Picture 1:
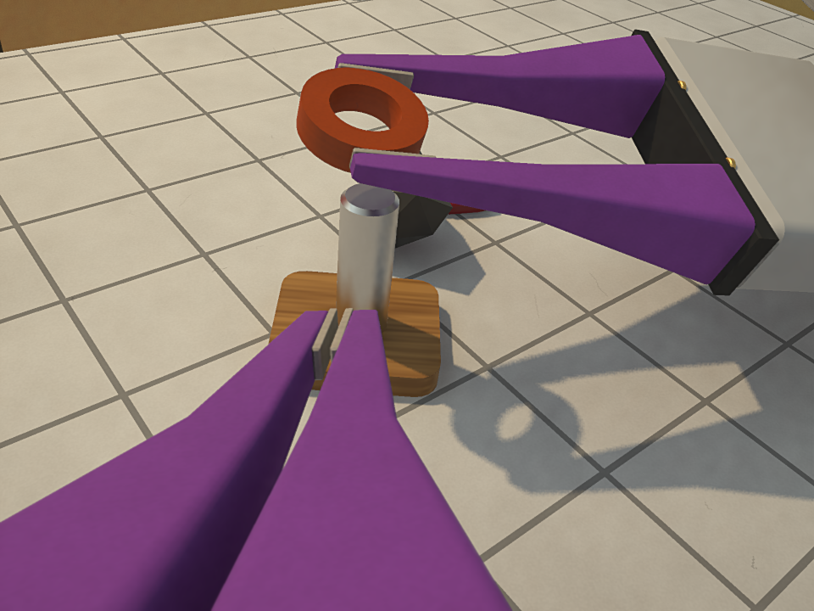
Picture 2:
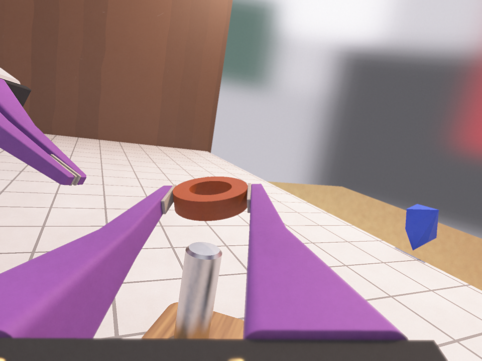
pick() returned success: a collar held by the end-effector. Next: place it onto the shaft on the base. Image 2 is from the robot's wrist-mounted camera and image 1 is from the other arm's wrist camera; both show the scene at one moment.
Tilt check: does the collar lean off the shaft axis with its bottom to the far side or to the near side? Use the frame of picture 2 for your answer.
Far side
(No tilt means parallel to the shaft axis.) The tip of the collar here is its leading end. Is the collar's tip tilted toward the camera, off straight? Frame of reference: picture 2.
No.
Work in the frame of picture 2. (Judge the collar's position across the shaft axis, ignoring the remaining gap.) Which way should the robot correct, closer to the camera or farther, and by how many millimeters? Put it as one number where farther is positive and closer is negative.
-4 mm
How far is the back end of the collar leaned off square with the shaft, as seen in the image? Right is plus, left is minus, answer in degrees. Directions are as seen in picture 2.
-11.6°
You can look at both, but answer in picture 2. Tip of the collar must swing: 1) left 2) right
1
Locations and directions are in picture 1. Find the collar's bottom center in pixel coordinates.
(359, 133)
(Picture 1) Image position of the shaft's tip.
(370, 195)
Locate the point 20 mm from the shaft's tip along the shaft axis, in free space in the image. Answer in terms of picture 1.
(375, 129)
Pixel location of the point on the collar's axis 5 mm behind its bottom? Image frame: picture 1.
(363, 118)
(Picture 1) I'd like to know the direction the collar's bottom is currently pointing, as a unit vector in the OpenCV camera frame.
[-0.25, 0.63, 0.74]
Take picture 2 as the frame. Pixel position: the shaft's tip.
(204, 248)
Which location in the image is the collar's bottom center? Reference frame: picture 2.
(211, 205)
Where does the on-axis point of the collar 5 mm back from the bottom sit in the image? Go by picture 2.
(211, 195)
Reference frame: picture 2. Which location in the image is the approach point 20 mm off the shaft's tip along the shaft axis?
(210, 205)
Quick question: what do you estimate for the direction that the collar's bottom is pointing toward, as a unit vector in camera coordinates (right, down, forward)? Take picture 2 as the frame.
[0.04, 0.95, 0.31]
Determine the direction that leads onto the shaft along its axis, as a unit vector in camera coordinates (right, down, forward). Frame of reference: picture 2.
[-0.16, 0.97, 0.19]
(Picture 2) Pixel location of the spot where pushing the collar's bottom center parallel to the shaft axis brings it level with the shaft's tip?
(206, 244)
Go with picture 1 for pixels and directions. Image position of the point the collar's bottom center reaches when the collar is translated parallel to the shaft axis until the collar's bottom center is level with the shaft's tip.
(355, 196)
